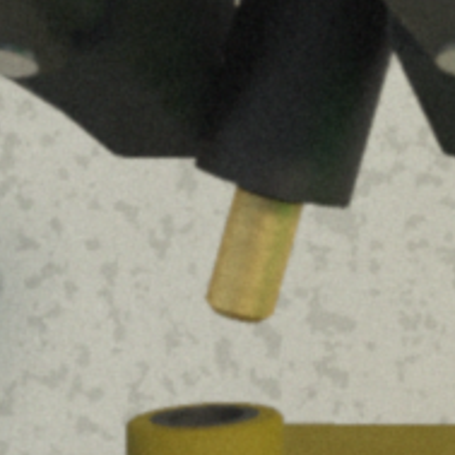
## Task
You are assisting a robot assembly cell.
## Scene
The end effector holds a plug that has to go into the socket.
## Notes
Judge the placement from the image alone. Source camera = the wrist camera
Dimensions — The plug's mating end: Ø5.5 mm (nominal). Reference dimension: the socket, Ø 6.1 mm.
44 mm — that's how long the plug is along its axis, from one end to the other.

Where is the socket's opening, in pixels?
(205, 416)
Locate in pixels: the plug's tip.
(236, 315)
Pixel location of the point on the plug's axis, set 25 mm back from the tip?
(319, 16)
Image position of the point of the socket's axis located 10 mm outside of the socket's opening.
(201, 292)
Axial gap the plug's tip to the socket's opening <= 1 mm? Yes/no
No
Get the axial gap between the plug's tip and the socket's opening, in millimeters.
8.0 mm
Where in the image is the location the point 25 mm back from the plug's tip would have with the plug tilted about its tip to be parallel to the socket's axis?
(227, 2)
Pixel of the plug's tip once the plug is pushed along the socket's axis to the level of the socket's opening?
(239, 413)
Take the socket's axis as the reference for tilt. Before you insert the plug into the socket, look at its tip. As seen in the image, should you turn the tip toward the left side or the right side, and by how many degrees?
The right side, 16 degrees
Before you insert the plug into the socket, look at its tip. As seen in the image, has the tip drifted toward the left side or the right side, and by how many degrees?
The left side, 16 degrees
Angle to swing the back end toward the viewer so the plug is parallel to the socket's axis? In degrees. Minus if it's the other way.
-6
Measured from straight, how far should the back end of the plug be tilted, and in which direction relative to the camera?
6°, away from the camera
